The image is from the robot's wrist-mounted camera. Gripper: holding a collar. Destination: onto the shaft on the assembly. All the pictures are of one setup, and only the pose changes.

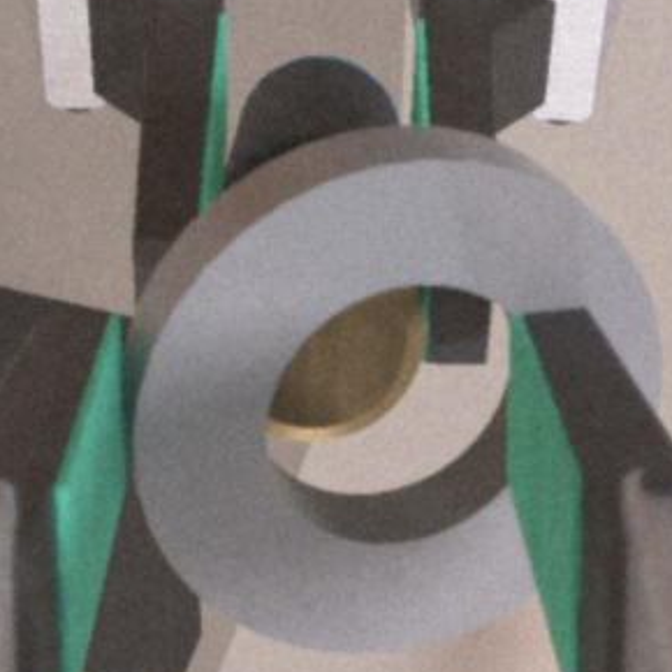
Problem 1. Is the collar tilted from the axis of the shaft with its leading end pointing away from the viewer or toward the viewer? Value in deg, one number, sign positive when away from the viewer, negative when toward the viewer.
-13
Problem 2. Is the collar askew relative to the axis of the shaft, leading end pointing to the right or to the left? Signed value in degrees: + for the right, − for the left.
-14
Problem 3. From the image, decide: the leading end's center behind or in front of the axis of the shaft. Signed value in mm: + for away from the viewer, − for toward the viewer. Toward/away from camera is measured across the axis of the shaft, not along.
1.4
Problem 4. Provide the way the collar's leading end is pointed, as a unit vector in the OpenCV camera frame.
[-0.27, -0.33, 0.90]

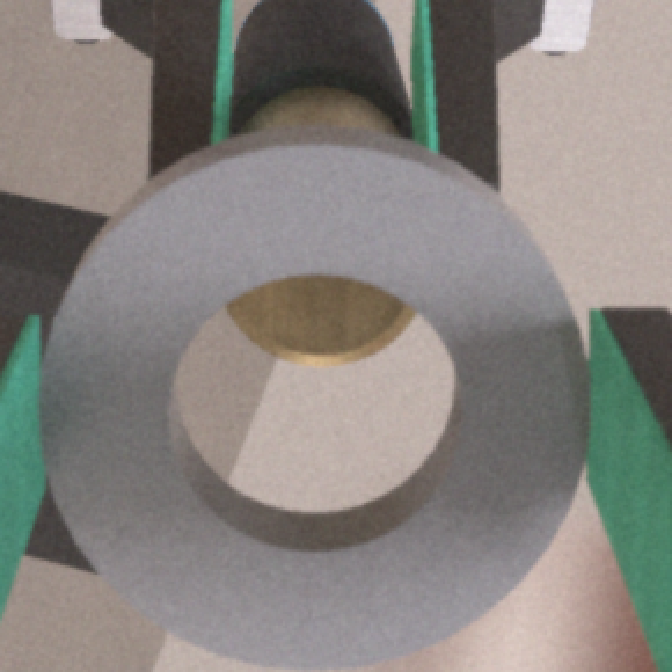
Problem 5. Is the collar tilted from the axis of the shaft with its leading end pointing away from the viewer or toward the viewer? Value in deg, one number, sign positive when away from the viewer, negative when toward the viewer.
0
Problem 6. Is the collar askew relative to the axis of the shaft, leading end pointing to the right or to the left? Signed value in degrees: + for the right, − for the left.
0
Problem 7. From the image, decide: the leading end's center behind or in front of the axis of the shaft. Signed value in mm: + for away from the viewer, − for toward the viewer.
6.6
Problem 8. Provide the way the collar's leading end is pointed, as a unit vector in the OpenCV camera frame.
[-0.03, -0.19, 0.98]

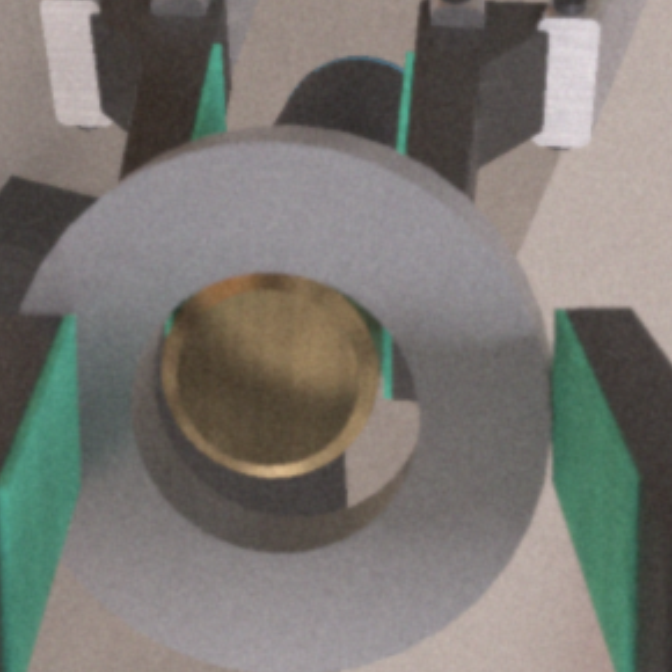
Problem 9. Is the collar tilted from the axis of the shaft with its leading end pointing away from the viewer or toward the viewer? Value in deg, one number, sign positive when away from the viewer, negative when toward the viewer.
0
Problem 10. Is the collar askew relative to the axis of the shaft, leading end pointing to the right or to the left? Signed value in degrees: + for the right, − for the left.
3
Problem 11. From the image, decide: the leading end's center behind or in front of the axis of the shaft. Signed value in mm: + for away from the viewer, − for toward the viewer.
-5.1
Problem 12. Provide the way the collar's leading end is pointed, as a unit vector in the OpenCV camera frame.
[0.12, -0.15, 0.98]

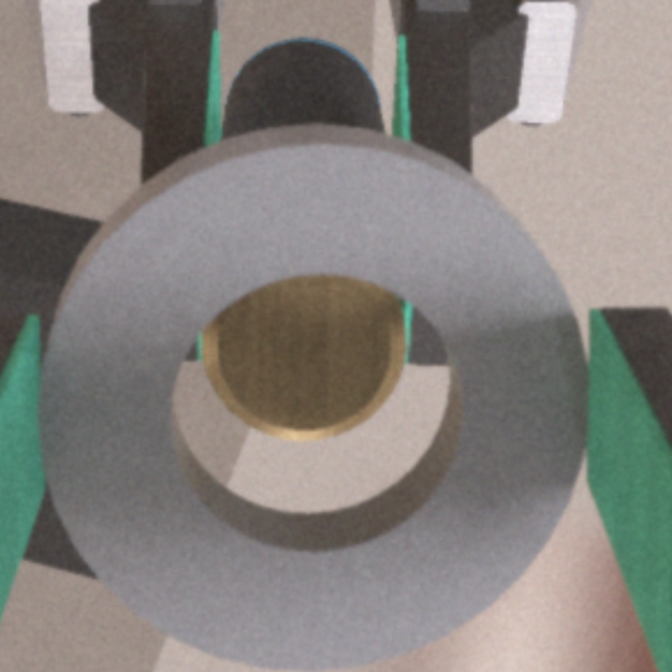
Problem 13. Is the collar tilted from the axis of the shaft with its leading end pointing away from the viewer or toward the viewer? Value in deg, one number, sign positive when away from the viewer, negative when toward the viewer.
0
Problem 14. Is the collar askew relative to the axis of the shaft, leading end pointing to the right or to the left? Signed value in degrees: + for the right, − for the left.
-4
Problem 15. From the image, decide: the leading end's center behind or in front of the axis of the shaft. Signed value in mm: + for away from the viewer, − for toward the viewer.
-5.2
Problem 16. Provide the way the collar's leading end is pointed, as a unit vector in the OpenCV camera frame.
[-0.09, -0.19, 0.98]

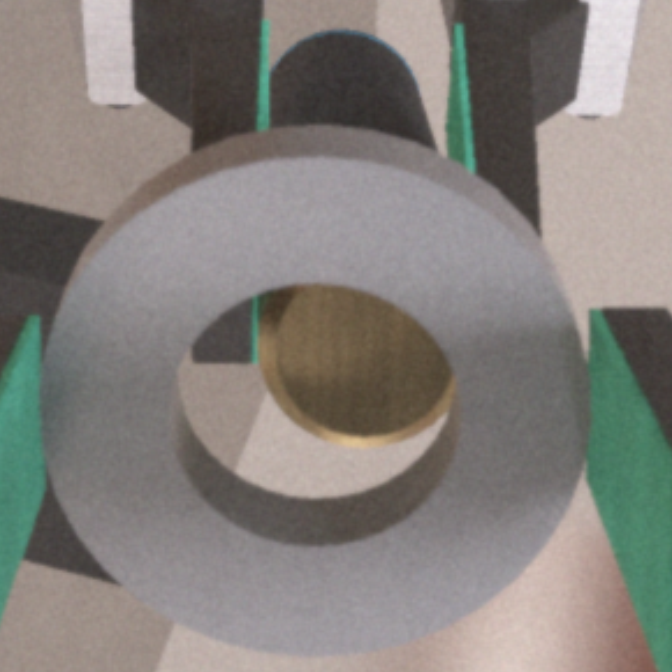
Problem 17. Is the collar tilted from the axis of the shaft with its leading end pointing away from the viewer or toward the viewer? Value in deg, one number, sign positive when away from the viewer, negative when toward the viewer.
-7
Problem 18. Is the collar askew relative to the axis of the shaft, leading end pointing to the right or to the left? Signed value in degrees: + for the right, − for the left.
2
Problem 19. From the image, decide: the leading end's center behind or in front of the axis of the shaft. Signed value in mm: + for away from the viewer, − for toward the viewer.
-3.1
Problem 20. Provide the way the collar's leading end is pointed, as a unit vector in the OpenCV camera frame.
[-0.01, -0.30, 0.95]

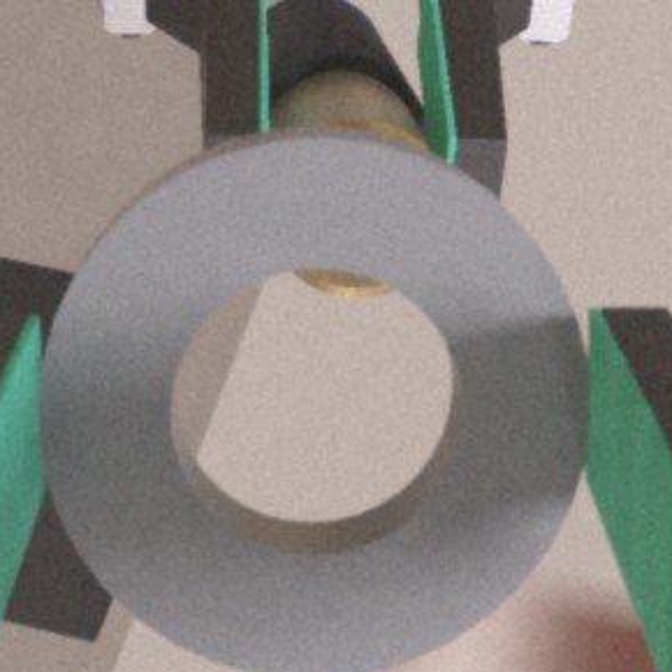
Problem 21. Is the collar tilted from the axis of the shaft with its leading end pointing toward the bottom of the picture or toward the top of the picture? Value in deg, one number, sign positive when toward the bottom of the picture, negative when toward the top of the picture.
3
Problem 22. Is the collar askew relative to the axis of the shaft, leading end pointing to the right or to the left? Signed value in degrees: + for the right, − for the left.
0
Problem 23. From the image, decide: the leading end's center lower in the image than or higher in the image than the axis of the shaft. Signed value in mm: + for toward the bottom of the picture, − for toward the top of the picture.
5.8
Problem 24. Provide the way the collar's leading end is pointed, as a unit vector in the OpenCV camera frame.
[-0.06, -0.11, 0.99]

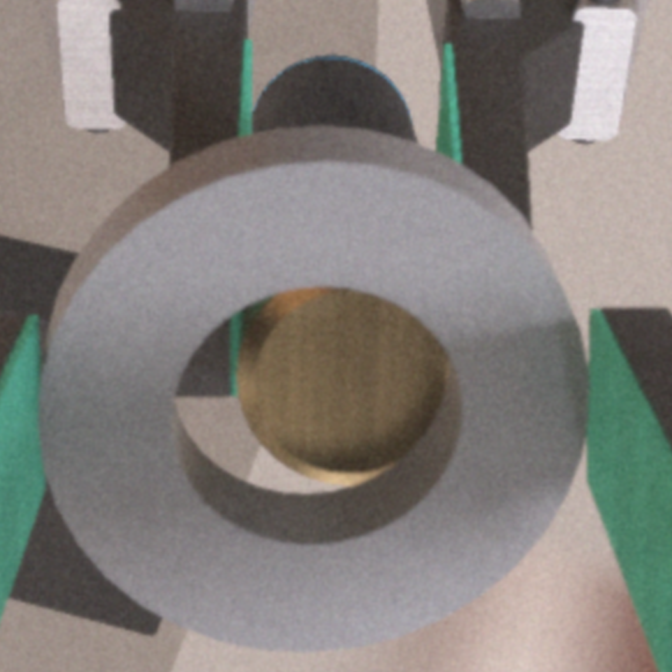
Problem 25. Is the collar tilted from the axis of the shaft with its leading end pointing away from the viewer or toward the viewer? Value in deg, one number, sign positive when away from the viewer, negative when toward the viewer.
-10
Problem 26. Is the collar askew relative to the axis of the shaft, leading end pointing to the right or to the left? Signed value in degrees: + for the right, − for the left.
-3
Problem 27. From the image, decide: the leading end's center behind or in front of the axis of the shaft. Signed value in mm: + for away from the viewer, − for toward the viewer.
-3.4
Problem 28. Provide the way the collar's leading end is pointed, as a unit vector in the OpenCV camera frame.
[-0.10, -0.34, 0.94]

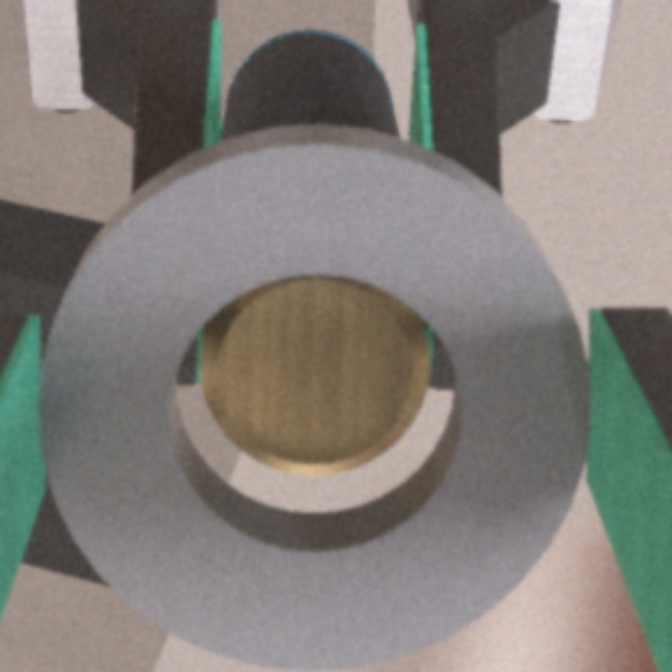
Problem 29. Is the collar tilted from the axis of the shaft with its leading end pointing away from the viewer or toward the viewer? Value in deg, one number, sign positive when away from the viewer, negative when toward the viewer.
0
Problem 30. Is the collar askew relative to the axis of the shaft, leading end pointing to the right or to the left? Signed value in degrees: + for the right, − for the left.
0
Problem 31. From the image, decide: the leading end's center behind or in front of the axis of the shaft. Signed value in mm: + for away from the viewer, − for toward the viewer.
0.0
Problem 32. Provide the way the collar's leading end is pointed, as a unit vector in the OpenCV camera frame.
[-0.03, -0.19, 0.98]
